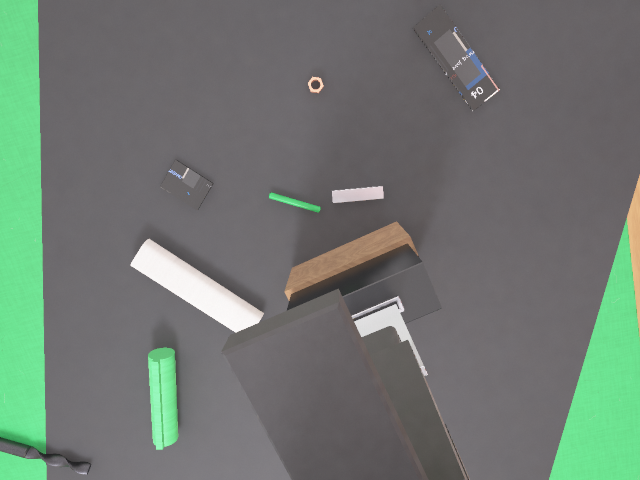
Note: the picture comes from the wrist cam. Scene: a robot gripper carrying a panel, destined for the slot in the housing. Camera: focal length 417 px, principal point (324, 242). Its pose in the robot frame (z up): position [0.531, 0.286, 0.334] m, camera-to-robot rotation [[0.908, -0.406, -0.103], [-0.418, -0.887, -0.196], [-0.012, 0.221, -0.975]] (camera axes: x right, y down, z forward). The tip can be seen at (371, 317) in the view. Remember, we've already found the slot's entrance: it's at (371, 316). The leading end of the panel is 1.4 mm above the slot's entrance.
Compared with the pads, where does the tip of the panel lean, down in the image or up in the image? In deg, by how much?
down, 9°
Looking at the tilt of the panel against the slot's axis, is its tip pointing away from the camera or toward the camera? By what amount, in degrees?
away, 9°
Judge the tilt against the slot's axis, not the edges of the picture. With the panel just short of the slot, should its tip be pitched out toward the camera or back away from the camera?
Out toward the camera
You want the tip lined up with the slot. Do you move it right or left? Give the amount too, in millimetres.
0.0 mm
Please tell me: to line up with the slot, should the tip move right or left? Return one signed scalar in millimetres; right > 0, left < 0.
0.0
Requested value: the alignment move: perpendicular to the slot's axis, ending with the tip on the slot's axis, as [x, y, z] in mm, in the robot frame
[0.0, -0.2, 0.0]
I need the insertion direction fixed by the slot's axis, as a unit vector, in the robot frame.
[0.00, 0.00, -1.00]
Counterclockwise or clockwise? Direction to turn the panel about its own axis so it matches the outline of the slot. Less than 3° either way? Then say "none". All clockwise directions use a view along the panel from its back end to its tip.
none
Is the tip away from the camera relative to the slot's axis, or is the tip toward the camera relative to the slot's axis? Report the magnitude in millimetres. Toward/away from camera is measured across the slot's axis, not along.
toward, 0.2 mm
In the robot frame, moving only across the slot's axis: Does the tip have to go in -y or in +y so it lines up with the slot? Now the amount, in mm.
-y, 0.2 mm
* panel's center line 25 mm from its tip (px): (373, 330)
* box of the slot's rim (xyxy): [343, 301, 399, 331]
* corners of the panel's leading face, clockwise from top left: (344, 325), (396, 303), (398, 309), (347, 330)
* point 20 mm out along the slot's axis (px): (375, 332)
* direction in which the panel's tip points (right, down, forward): [0.07, -0.07, 0.99]
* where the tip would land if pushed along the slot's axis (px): (371, 316)
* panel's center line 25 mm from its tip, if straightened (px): (376, 338)
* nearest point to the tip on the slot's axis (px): (371, 317)
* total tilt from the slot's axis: 10°
